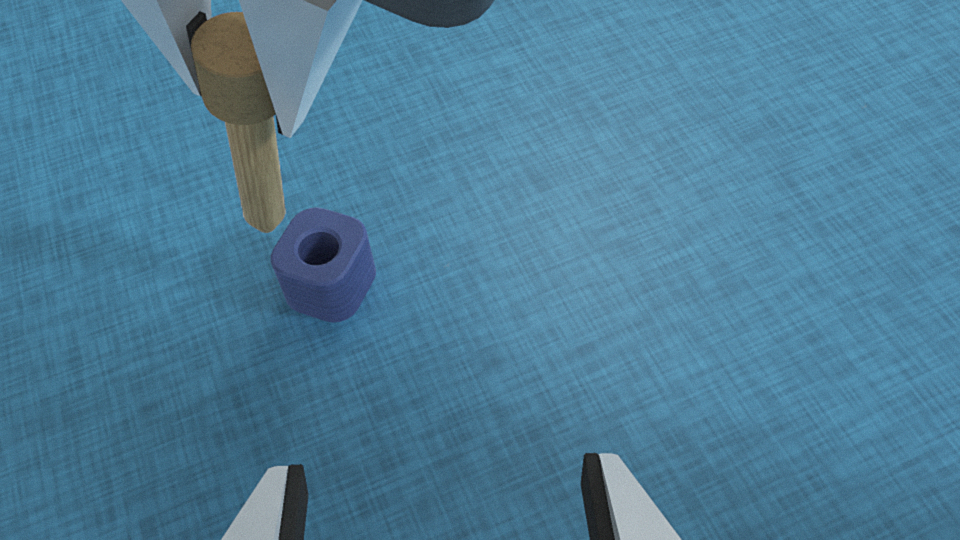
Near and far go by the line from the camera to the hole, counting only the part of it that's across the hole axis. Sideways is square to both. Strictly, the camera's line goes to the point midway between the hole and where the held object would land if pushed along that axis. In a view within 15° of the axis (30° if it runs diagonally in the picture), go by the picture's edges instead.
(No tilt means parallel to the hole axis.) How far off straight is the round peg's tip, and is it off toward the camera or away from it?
7°, away from the camera
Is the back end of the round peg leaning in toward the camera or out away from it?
toward
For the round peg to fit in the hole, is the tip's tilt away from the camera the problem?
Yes
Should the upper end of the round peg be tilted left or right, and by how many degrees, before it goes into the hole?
Left, 7 degrees
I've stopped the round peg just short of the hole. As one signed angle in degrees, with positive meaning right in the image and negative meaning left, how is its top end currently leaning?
7°
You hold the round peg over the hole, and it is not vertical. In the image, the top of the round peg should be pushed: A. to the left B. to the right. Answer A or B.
A
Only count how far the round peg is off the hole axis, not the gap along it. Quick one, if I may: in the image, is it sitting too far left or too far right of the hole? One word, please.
left
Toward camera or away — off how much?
7.4 mm away from the camera.
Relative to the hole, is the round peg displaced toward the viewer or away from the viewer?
Away from the viewer
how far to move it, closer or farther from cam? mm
closer, 7.4 mm
